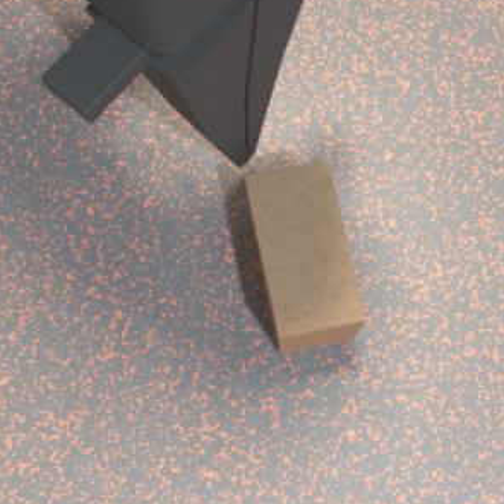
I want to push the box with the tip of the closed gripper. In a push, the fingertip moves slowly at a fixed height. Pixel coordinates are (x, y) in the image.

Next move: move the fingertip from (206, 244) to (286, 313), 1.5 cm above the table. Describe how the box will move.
It slides, and turns counterclockwise by about 15° (seen from above).
